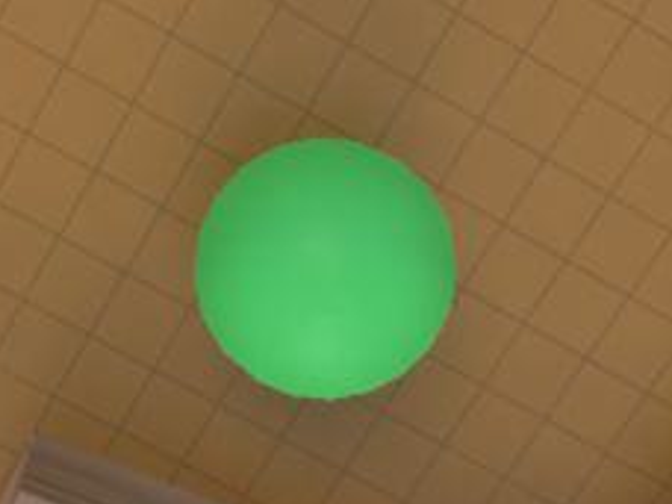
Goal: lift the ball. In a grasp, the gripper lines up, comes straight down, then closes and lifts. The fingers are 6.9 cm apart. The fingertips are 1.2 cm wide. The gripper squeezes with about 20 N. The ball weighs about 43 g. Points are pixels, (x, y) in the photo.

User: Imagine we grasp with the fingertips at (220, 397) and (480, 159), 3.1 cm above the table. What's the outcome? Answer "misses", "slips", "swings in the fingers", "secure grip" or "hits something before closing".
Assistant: secure grip
